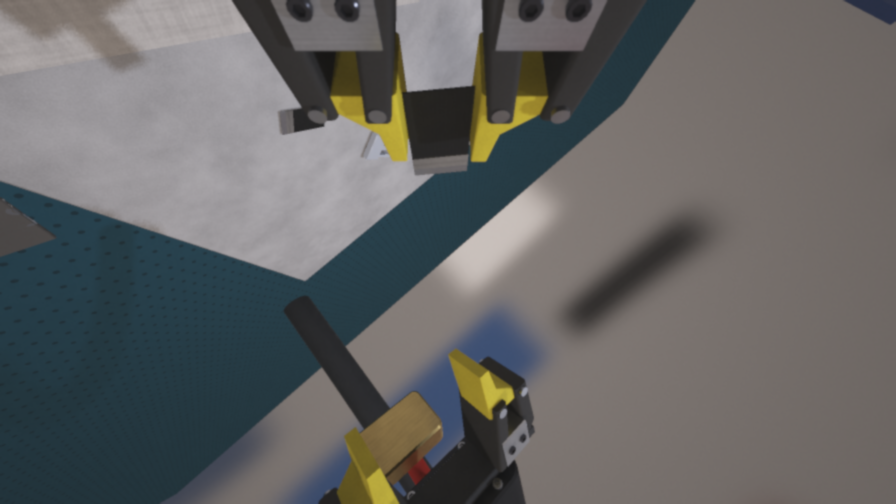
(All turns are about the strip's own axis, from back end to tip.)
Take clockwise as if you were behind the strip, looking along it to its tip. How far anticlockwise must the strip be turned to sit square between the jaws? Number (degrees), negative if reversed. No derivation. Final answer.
-6
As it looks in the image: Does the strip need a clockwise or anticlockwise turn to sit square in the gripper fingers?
clockwise
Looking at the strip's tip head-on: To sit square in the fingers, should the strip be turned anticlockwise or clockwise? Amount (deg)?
6 deg anticlockwise
